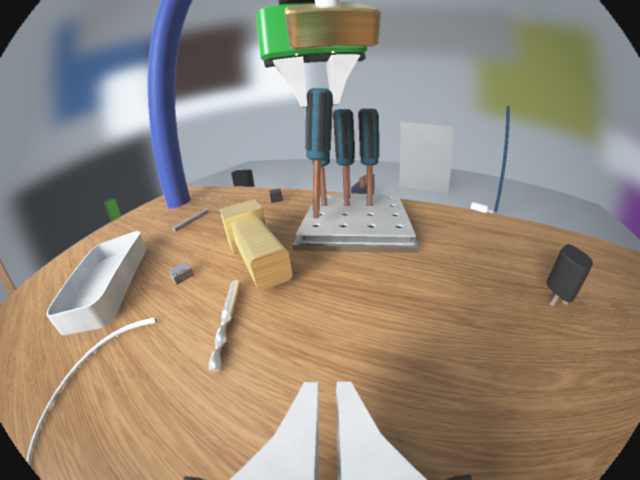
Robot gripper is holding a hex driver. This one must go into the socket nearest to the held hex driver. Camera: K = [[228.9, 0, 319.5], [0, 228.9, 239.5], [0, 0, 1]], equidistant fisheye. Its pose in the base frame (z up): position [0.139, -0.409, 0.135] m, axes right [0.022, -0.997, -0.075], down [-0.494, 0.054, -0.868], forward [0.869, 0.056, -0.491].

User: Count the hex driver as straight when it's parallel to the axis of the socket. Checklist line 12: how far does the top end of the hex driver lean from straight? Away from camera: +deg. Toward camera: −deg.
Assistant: -2°
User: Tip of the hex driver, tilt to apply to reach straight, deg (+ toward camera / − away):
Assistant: 2°
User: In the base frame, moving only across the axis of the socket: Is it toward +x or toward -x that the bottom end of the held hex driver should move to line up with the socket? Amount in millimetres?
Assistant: Unclear from this view: somewhere between 3.0 mm -x and 8.0 mm +x. I'd look again from closer, or from another side.
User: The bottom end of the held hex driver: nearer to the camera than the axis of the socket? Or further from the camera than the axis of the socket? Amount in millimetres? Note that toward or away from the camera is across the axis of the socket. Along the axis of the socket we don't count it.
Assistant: Unclear from this view: probably between 9.0 mm nearer and 3.0 mm further. I'd look again from closer, or from another side.
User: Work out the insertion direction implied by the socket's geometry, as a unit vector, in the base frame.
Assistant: [0.00, 0.00, -1.00]
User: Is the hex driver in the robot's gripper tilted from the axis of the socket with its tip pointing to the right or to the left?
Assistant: Left
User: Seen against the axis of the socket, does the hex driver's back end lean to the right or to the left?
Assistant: Right
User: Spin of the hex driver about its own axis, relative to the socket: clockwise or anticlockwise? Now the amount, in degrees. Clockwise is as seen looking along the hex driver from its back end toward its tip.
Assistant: Can't tell exactly from this view: probably between 5 degrees anticlockwise and 69 degrees anticlockwise. A closer look or another angle would help.
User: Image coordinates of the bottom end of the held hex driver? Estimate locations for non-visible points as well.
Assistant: (315, 217)
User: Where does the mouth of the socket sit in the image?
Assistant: (316, 225)
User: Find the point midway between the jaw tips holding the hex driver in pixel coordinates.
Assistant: (320, 105)
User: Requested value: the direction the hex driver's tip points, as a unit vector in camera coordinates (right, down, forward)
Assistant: [-0.03, 0.86, 0.51]
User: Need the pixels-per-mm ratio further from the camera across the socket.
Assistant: 0.4
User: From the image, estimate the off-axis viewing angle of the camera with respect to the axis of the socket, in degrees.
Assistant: 64 degrees
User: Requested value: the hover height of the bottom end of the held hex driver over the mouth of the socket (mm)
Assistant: 10.2 mm
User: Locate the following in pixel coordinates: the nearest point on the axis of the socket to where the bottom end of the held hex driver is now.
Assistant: (315, 217)
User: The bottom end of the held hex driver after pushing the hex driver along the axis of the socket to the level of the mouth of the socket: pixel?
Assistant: (316, 225)
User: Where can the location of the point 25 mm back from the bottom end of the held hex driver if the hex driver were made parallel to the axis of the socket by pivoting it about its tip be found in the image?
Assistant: (314, 196)
